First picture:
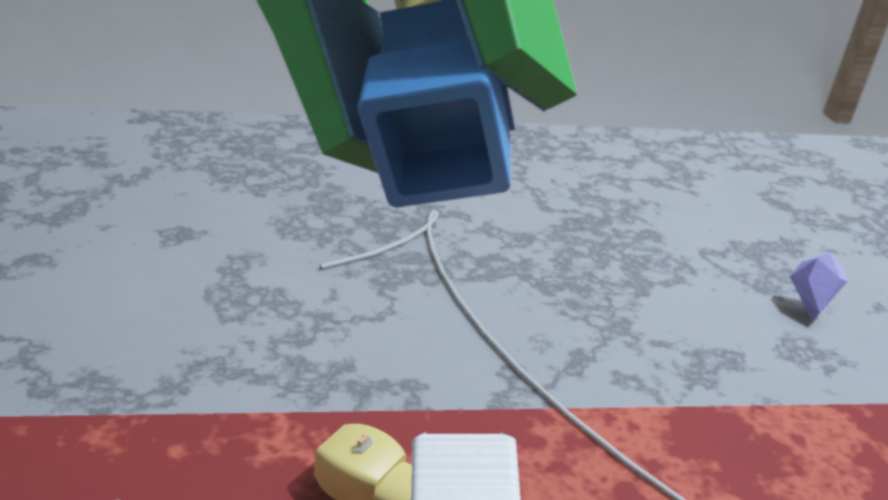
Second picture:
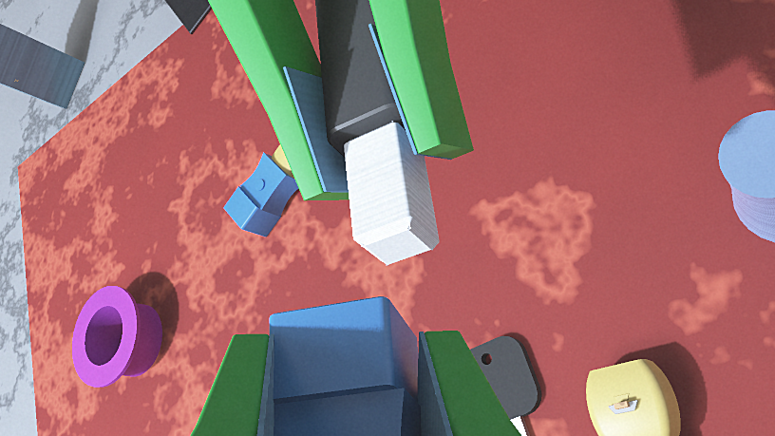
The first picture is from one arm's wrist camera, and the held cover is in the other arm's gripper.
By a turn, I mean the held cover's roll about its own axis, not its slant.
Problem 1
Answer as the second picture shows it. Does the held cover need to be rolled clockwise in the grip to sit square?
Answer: yes

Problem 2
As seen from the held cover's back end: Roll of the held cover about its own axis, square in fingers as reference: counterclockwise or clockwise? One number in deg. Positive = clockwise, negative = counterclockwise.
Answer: -19.8

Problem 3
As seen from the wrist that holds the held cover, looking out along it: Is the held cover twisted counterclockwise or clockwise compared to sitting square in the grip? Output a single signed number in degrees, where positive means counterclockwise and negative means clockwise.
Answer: 19.8
